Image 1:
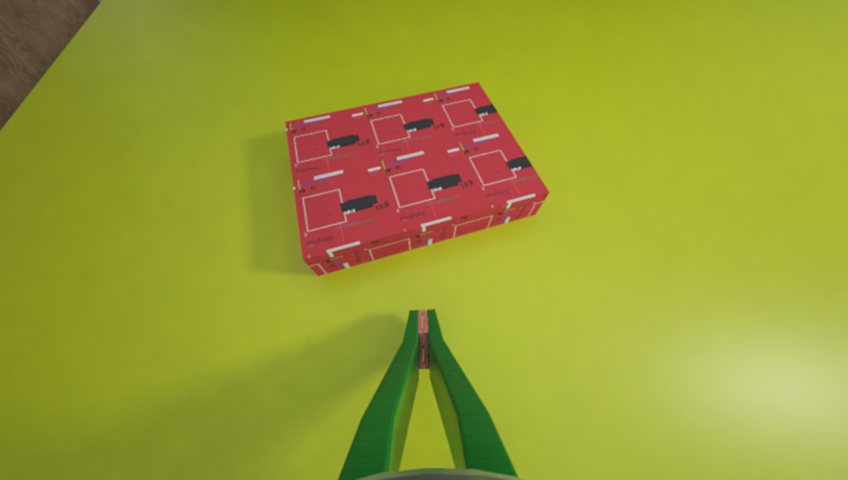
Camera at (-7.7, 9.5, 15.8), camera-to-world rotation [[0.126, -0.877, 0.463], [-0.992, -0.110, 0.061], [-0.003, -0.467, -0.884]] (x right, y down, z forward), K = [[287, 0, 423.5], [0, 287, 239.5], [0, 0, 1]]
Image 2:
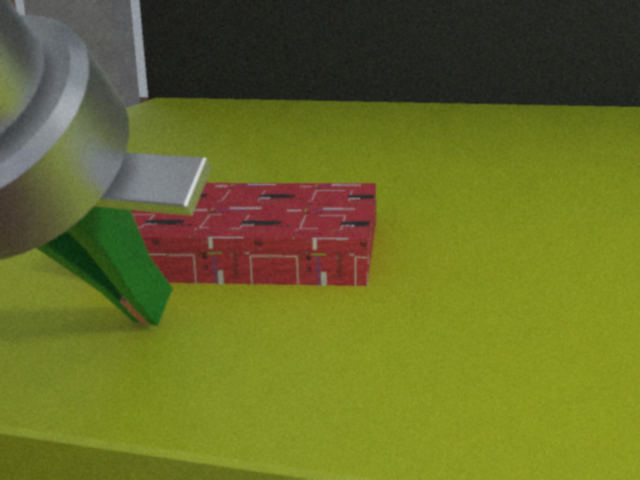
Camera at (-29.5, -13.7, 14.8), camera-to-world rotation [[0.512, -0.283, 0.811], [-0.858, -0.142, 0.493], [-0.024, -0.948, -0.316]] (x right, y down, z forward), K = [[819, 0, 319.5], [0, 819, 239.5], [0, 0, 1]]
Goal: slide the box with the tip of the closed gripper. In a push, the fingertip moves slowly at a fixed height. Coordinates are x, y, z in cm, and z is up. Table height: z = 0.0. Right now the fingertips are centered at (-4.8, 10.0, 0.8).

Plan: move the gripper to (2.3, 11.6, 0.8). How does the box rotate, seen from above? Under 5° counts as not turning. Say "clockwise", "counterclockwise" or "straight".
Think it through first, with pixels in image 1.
The push goes from (422, 326) to (412, 208).
In image 1, it goes mostly up.
The center of mass is at (408, 167).
The push's line passes through the center of mass.
Pushing up, through the center of mass, slides it with almost no turn.
Answer: straight

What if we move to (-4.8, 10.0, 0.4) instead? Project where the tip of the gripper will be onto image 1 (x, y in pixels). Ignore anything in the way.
(422, 328)

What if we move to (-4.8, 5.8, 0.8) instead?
(505, 337)

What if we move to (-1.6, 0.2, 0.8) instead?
(610, 290)
